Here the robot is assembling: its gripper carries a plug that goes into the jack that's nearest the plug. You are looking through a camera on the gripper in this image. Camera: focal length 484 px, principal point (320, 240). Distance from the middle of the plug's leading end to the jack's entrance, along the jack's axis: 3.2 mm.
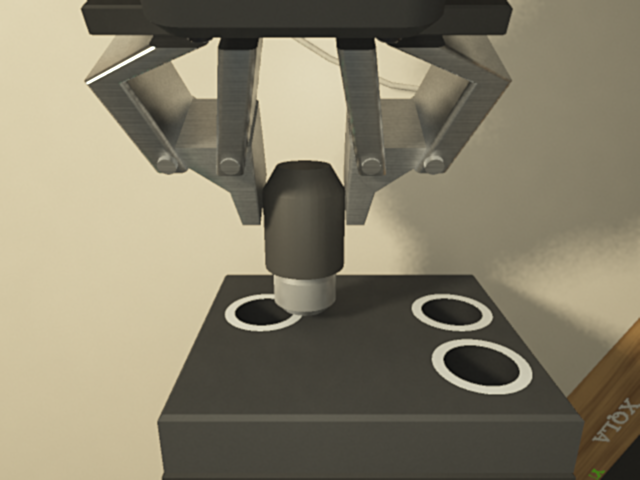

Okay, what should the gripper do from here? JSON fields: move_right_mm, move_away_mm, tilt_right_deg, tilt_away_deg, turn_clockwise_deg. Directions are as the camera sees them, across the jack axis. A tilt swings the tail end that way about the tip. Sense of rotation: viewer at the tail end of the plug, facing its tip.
{"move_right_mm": -12.8, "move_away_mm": 3.6, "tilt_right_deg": 0, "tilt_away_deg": 0, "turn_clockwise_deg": 0}
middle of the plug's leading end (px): (305, 305)
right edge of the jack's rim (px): (294, 310)
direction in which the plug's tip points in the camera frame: [0.00, 0.95, 0.33]
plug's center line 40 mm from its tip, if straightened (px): (303, 179)
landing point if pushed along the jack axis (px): (305, 315)
